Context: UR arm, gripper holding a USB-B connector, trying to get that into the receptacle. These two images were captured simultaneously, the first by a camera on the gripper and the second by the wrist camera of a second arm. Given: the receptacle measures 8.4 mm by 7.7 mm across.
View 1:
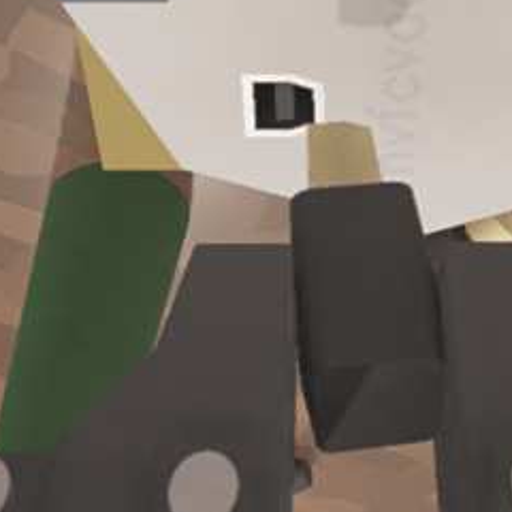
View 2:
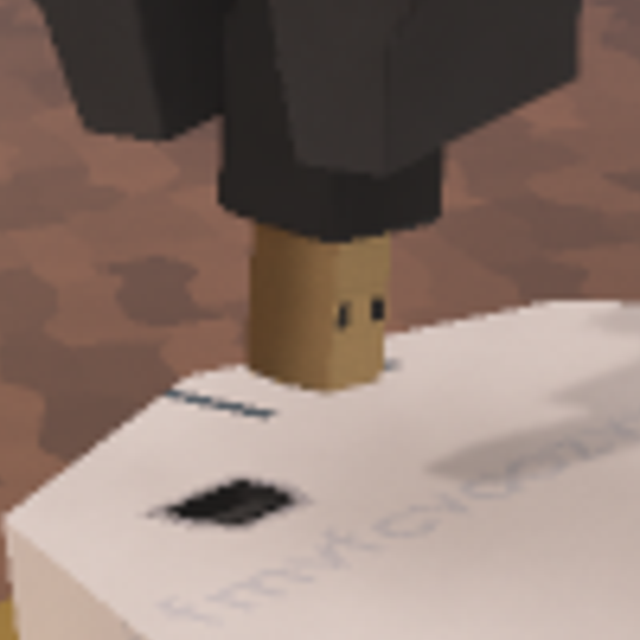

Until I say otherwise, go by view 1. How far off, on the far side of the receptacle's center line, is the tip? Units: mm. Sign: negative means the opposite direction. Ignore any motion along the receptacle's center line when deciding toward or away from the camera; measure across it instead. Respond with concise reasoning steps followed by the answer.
View 1: tip at [338, 148], receptacle at [284, 106]
View 2: tip at [319, 376], receptacle at [234, 504]
Let g be the gap along the axis, d the offset away from view 1's camera, and s the offset to the right in view 1
s ≈ 6.6 mm
In view 1 it looks 4.3 mm out along the axis: 0.7 g + 0.71 d - 0.03 s = 4.3
In view 2 it looks 8.7 mm out along the axis: 0.95 g - 0.21 d - 0.25 s = 8.7
Solving: g = 10.1 mm, d = -3.6 mm
Answer: -3.6
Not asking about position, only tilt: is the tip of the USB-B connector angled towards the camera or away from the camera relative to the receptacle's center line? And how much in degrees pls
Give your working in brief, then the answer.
If it were straight, the USB-B connector would be seen about 47° from end-on
It's seen about 41° from end-on
Its back end leans 47 - 41 = 6° towards the camera, so its tip points away from the camera
Answer: away, 6°
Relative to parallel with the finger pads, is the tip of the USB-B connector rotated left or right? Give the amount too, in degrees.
left, 6°
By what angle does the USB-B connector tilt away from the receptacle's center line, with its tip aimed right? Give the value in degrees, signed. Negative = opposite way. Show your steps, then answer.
Tip at [338, 148]
30 mm back along its center line: [376, 390]
If it were straight, that would be at [338, 415]
The difference has a component of 36.5 px right
At about 11.9 px/mm, that's 36.5 / 11.9 = 3.1 mm
Its back end leans asin(3.1 / 30) = 6° that way, so its tip points left
Answer: -6
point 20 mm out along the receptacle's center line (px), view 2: [207, 245]
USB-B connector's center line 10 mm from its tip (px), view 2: [327, 243]
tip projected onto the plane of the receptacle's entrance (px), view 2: [331, 506]
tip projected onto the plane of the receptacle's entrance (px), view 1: [338, 85]
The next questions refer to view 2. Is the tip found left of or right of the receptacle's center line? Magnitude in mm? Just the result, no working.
right, 7.1 mm
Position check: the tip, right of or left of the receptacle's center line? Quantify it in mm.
right, 7.1 mm
